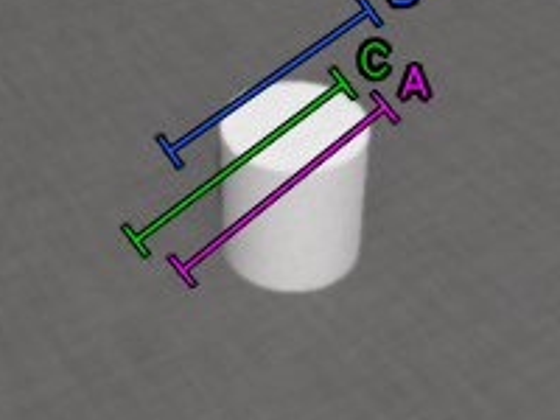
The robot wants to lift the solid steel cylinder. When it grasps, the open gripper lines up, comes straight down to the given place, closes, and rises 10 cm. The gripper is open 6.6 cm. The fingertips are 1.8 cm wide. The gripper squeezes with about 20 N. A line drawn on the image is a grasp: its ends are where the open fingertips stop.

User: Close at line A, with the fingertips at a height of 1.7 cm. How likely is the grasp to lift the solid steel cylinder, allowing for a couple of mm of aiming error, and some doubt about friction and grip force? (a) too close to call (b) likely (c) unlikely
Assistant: b
